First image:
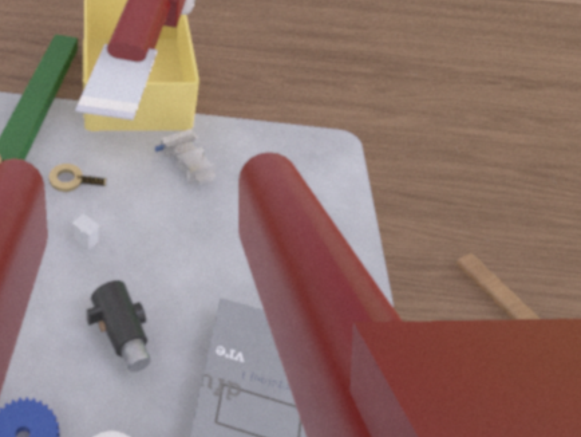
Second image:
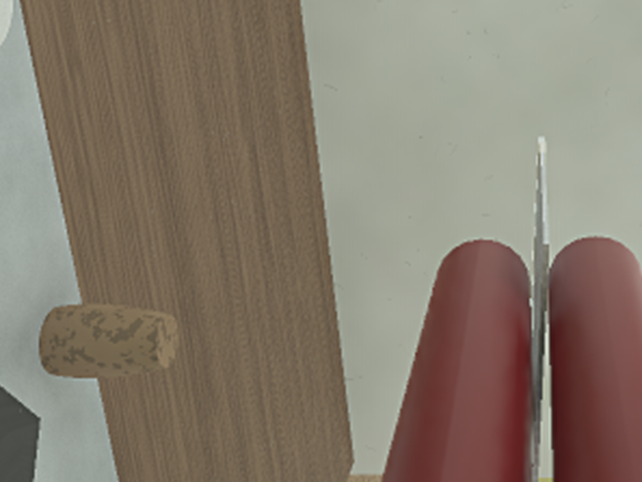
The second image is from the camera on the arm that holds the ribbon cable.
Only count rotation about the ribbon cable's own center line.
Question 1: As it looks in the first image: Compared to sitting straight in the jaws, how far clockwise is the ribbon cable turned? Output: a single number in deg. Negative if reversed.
-4.3
